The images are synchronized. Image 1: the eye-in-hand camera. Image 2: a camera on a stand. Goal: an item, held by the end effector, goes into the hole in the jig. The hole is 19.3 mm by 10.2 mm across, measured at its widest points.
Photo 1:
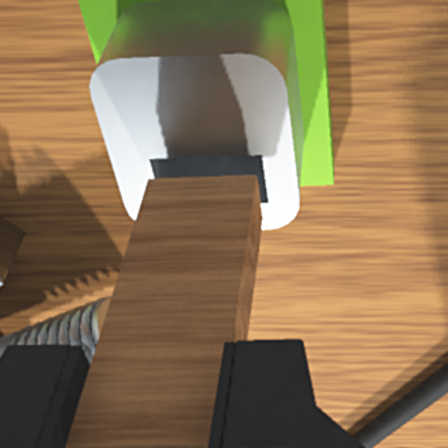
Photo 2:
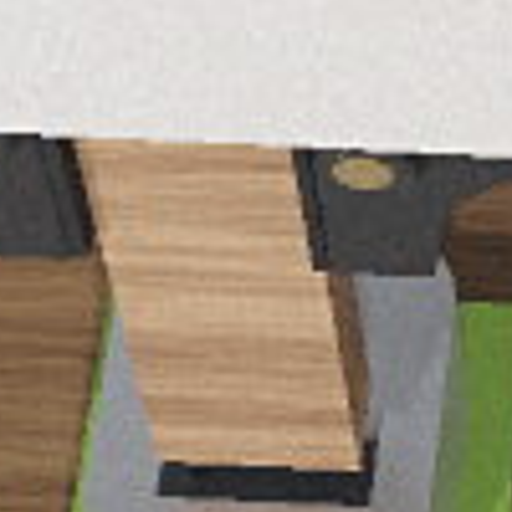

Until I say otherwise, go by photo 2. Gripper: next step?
It's lined up and straight, so slide it straight in.
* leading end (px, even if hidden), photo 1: (207, 197)
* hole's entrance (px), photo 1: (210, 181)
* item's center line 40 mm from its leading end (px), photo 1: (167, 381)
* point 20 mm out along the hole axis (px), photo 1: (193, 258)
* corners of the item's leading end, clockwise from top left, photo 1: (151, 179), (254, 175), (260, 214), (162, 217)
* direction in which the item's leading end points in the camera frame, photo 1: [0.02, -0.73, 0.68]
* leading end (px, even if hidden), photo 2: (266, 423)
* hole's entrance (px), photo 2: (269, 451)
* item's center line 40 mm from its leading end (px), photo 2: (214, 186)
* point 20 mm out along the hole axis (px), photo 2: (245, 340)
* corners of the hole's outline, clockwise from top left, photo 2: (171, 397), (382, 407), (370, 506), (155, 496)
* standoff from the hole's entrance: 4.7 mm
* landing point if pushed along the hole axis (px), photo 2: (271, 449)
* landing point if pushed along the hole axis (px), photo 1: (210, 180)
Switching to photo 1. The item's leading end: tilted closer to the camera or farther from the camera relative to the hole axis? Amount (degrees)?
closer, 0.2°
